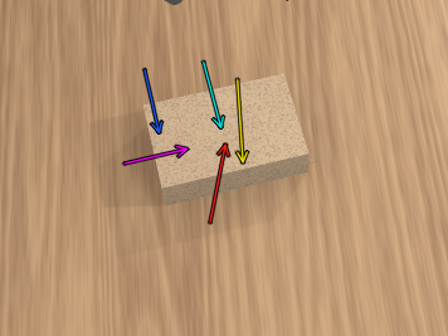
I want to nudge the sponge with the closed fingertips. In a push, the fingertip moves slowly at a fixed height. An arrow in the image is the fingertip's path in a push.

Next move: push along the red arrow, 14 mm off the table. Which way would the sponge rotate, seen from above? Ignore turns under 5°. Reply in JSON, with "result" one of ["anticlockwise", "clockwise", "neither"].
{"result": "neither"}
